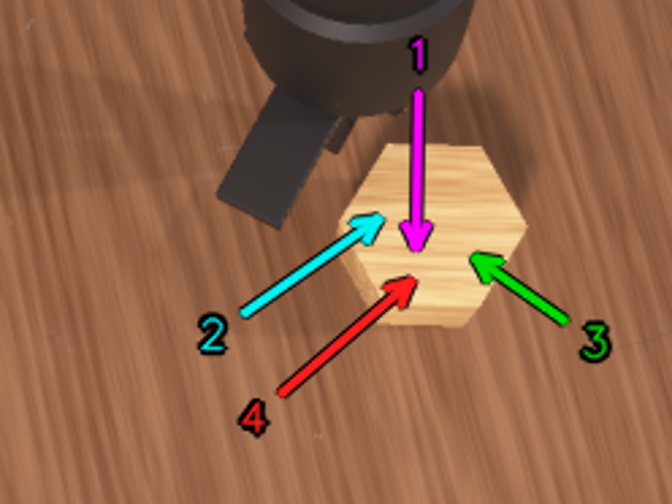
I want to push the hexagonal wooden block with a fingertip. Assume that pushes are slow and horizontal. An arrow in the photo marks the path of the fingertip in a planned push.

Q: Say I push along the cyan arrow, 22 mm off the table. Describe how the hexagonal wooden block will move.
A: It slides, and turns clockwise by about 30° (seen from above).
